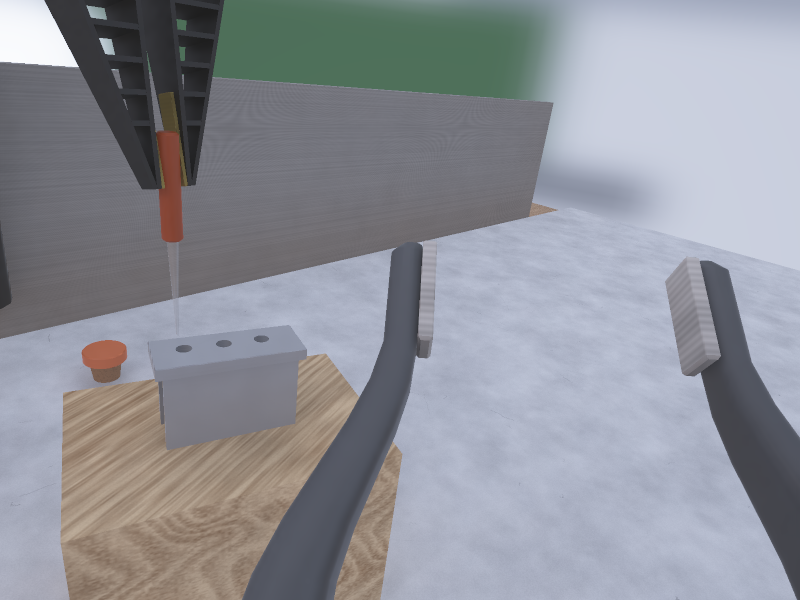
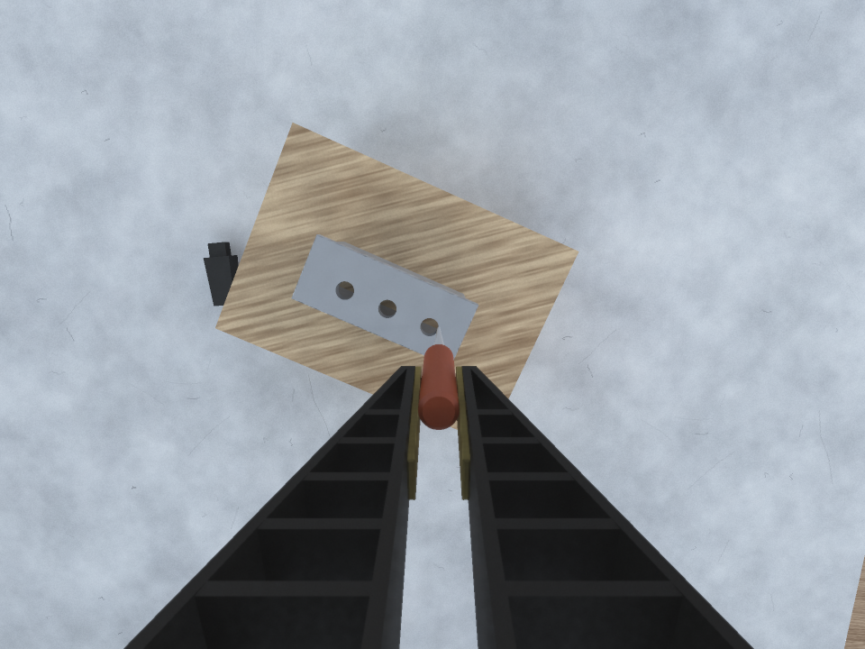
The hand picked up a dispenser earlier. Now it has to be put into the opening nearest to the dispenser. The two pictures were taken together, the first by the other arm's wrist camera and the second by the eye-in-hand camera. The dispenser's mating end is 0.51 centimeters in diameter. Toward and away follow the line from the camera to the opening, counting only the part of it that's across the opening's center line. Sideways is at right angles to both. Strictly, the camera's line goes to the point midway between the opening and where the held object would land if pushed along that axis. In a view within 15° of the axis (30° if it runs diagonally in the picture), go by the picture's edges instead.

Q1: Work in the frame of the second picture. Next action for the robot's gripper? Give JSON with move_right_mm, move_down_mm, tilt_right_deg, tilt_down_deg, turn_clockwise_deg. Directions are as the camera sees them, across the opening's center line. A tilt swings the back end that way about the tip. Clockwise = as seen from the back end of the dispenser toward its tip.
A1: {"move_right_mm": -4.0, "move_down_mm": 1.4, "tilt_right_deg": 0, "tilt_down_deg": -1, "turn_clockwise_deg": 0}
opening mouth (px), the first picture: (183, 348)
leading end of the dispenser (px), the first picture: (177, 335)
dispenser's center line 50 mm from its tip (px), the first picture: (172, 236)
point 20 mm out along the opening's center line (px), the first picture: (182, 312)
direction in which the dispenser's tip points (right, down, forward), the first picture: [-0.11, 0.92, 0.38]
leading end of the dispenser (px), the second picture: (438, 327)
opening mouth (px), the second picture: (429, 327)
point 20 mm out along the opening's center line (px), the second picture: (428, 336)
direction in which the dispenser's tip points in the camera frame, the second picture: [0.00, -0.17, 0.99]
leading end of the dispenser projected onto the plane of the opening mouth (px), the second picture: (438, 324)
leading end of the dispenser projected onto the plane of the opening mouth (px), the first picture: (178, 352)
